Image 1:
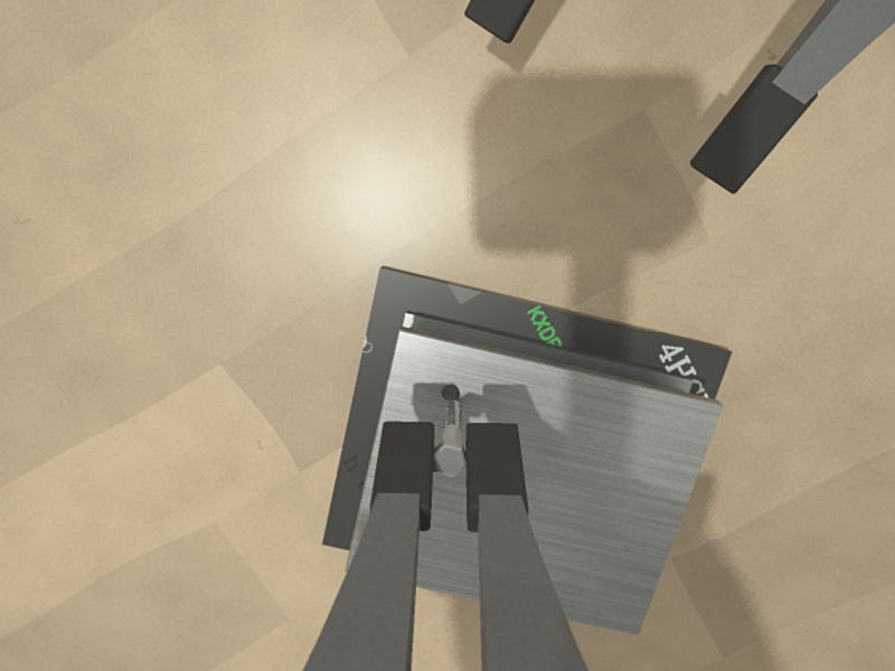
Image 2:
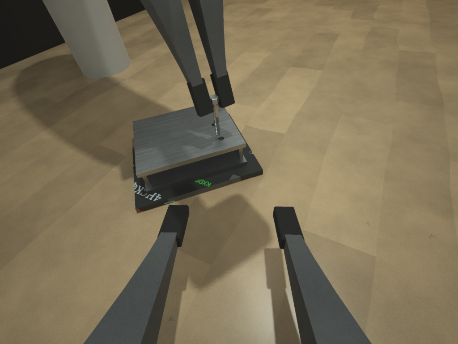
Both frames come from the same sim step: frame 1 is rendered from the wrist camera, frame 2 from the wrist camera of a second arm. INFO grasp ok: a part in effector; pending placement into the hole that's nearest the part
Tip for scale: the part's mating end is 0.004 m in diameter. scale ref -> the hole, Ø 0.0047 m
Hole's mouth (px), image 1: (450,392)
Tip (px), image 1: (453,407)
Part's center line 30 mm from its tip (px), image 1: (450,454)
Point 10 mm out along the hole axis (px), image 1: (450,406)
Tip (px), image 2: (217,134)
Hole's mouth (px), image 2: (221,138)
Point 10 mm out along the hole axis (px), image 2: (219,128)
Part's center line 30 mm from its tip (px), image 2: (214,101)
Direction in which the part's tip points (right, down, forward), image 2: [0.05, 0.66, 0.75]
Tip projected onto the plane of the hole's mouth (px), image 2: (218,137)
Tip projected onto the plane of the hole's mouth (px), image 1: (454,403)
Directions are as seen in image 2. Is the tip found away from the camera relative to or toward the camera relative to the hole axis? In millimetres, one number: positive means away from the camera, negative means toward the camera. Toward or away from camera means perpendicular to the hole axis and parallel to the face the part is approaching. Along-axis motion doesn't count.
2
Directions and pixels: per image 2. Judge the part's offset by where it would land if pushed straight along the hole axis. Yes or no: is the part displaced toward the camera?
No
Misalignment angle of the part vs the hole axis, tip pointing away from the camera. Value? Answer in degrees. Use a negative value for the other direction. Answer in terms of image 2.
1
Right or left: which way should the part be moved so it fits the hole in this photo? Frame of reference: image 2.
right
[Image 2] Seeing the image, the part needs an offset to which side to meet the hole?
The right
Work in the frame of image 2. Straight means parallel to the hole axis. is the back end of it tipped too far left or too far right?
right
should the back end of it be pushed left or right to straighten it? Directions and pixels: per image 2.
left
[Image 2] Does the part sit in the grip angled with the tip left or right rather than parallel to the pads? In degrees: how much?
Left, 2°
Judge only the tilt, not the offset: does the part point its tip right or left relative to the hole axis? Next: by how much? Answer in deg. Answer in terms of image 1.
Right, 1°
